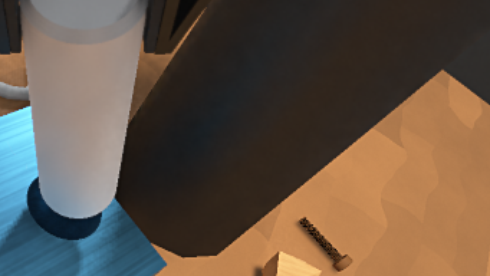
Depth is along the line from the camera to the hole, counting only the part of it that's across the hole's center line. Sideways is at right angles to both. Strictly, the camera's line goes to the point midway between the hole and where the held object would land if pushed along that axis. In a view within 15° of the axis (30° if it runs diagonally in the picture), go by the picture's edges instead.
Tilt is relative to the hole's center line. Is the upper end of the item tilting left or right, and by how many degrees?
Left, 13.5 degrees
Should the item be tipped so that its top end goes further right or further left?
right
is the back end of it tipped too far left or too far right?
left
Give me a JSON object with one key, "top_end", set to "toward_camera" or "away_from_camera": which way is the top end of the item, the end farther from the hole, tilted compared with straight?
{"top_end": "toward_camera"}
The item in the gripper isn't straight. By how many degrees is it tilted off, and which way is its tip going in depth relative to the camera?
18.6°, tip away from the camera
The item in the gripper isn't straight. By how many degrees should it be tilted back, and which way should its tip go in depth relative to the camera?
18.6°, tip toward the camera
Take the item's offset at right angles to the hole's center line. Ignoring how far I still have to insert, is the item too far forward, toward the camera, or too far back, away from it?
It's too far back.
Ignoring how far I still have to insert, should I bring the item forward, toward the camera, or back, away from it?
I should bring it forward.
